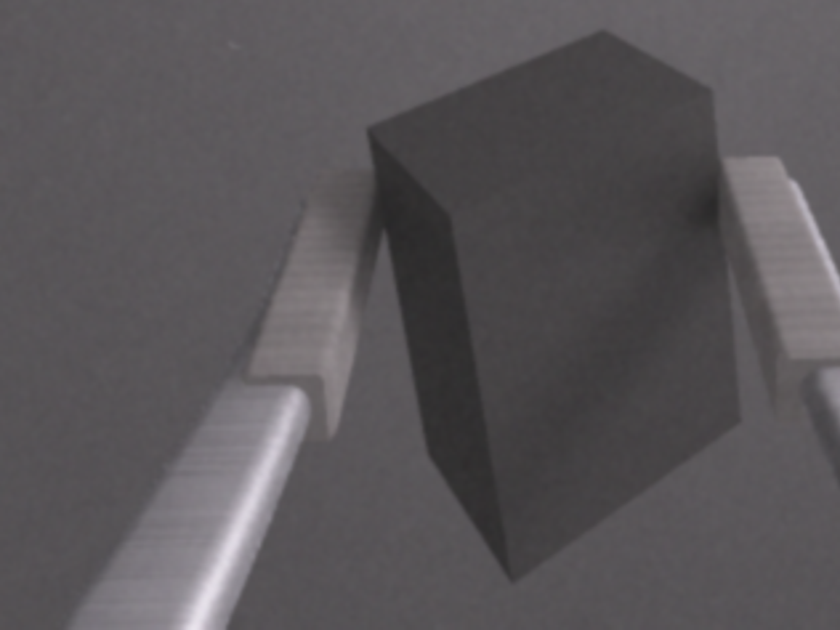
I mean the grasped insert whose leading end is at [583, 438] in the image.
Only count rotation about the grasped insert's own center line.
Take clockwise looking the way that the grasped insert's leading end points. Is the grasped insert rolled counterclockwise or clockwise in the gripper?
counterclockwise
